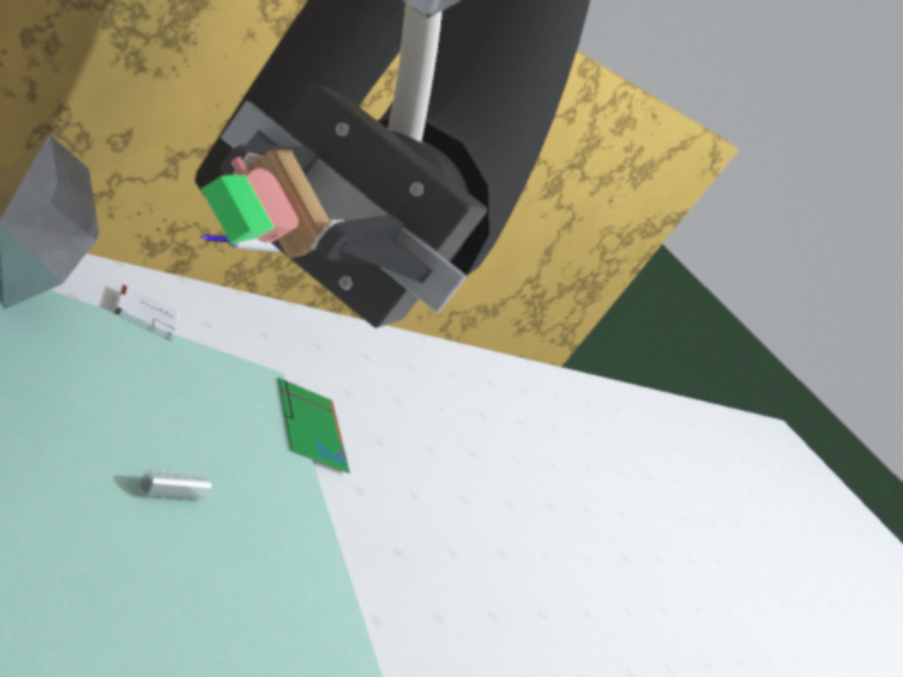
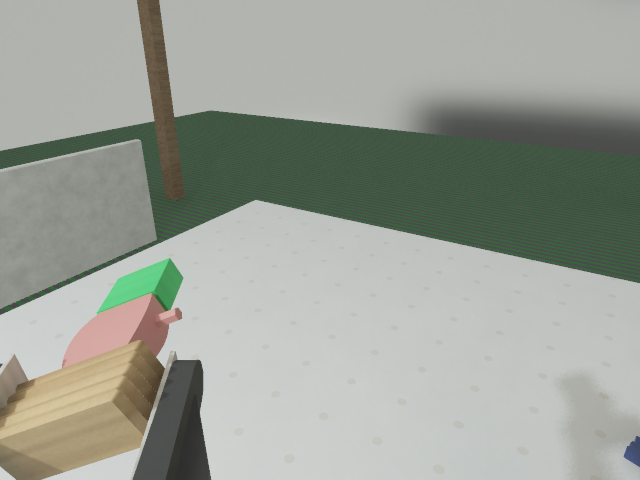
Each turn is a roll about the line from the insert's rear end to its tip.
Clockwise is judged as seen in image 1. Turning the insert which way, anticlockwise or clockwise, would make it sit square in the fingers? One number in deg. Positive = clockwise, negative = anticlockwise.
-23

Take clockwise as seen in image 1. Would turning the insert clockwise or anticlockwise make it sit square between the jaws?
Anticlockwise

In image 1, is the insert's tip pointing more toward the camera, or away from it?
Toward

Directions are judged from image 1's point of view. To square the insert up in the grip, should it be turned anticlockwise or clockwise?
Anticlockwise

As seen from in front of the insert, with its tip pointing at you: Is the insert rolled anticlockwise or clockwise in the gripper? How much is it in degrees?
Clockwise, 23°
